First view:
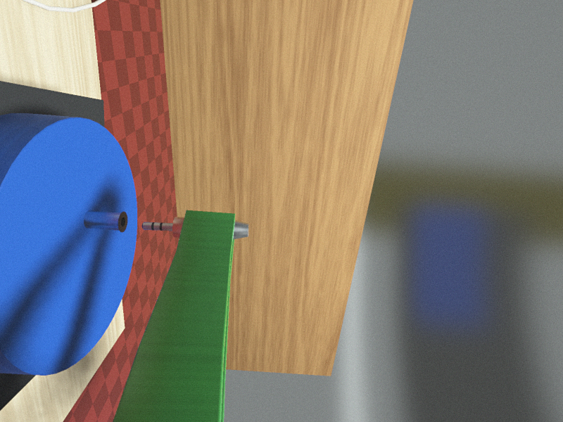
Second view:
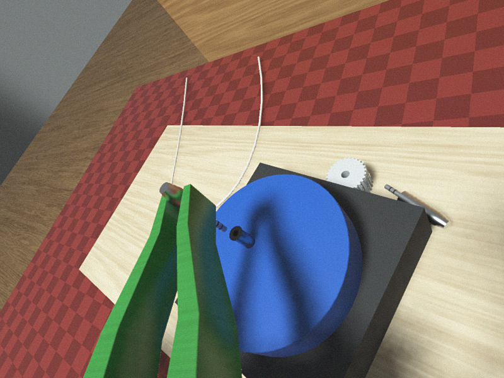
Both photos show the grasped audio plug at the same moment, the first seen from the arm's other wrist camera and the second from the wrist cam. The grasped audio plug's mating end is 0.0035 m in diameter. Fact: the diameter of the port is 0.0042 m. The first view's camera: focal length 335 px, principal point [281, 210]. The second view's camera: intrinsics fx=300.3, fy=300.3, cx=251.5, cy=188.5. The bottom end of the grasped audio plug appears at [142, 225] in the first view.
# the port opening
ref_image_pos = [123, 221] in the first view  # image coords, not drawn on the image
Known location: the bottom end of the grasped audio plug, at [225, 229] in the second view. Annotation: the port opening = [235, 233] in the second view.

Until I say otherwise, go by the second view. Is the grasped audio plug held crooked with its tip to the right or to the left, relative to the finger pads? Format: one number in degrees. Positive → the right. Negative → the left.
+3
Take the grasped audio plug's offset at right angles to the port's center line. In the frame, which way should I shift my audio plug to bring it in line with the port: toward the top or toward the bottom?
top
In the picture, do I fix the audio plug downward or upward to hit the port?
Fix it upward in the picture.
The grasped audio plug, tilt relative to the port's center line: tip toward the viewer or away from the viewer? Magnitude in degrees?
1° toward
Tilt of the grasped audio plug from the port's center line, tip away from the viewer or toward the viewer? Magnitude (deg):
1° toward
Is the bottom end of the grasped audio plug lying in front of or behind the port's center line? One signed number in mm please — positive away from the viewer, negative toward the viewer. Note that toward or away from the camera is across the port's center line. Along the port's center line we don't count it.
-0.7
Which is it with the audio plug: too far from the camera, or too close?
Too close to the camera, 0.7 mm.
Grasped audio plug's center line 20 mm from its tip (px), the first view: [189, 227]
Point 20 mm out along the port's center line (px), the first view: [168, 225]
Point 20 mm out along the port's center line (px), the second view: [214, 219]
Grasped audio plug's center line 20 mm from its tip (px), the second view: [201, 213]
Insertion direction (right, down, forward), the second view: [0.54, 0.48, 0.69]
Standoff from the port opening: 9.4 mm
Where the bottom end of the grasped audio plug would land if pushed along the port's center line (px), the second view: [234, 236]
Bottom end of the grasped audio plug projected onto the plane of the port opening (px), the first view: [121, 224]
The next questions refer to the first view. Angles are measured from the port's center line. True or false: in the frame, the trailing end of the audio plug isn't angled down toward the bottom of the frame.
True
